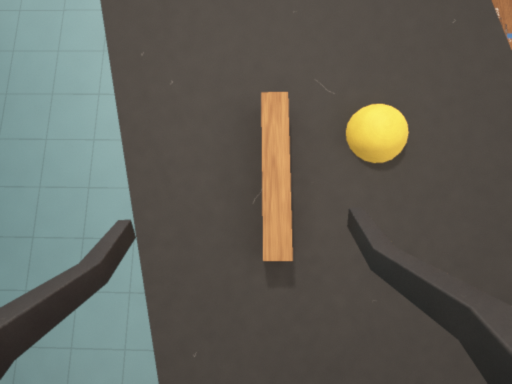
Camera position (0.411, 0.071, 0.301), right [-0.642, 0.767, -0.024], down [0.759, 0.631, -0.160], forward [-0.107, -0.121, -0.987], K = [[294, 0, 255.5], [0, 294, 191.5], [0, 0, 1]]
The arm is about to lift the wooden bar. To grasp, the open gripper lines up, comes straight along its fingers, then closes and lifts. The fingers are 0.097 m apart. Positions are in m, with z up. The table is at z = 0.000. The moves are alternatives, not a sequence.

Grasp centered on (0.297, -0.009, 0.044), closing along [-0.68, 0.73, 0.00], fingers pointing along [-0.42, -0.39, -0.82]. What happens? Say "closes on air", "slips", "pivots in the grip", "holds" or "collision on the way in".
closes on air

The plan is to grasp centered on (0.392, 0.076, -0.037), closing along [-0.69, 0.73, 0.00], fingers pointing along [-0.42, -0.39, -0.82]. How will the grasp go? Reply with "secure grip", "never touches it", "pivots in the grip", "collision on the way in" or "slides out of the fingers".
collision on the way in

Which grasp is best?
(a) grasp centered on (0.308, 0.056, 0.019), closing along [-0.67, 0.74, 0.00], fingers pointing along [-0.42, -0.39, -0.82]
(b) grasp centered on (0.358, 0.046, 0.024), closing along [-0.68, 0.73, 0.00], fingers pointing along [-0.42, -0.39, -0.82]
(b)

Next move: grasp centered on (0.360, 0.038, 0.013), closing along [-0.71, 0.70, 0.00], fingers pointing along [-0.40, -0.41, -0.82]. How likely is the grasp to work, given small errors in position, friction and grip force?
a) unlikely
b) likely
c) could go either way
b

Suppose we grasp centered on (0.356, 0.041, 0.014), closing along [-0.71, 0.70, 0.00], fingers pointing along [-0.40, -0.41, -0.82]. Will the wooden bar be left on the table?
No.

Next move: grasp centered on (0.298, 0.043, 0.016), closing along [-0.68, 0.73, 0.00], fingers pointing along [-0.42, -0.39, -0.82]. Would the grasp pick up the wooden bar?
No.

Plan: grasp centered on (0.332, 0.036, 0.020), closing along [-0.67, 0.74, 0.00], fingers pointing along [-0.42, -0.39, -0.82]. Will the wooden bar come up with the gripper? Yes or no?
Yes

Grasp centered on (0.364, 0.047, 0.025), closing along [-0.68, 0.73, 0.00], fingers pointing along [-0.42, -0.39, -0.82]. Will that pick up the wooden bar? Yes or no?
Yes

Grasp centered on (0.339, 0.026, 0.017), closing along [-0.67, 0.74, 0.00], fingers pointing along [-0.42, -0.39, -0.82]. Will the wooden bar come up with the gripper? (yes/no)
yes
